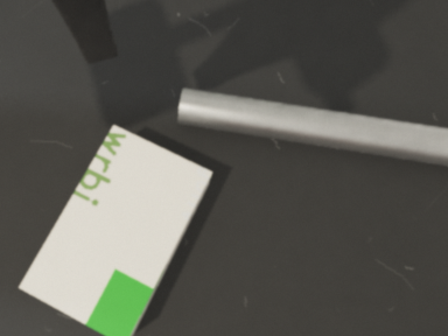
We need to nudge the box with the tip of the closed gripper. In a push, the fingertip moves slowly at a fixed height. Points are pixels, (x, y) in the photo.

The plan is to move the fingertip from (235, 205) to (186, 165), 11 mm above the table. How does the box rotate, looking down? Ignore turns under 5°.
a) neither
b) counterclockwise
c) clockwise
b

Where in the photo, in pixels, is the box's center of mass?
(123, 230)

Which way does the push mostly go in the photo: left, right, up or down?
left
